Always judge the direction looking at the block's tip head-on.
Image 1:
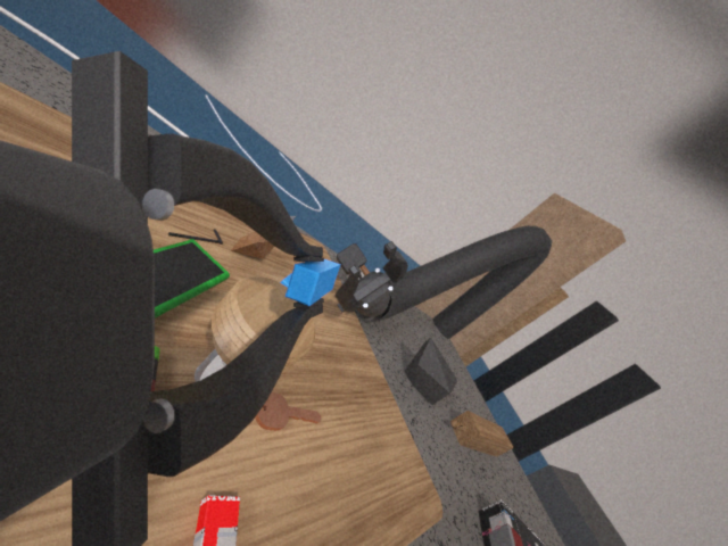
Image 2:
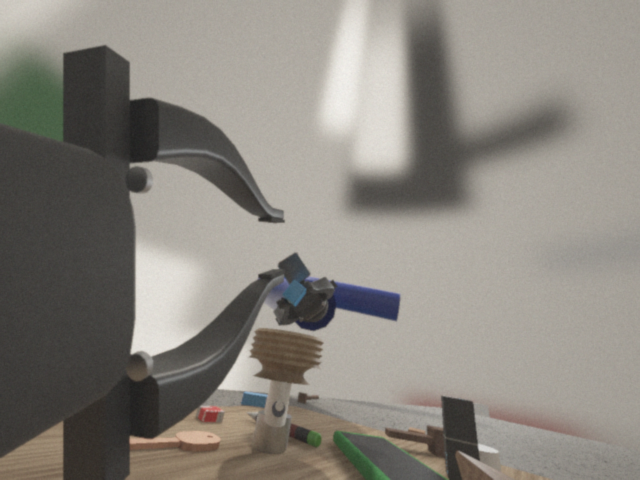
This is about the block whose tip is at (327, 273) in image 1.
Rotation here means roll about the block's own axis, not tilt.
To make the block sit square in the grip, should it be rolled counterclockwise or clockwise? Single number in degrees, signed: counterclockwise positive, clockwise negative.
-19
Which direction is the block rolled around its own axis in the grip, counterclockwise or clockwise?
Counterclockwise
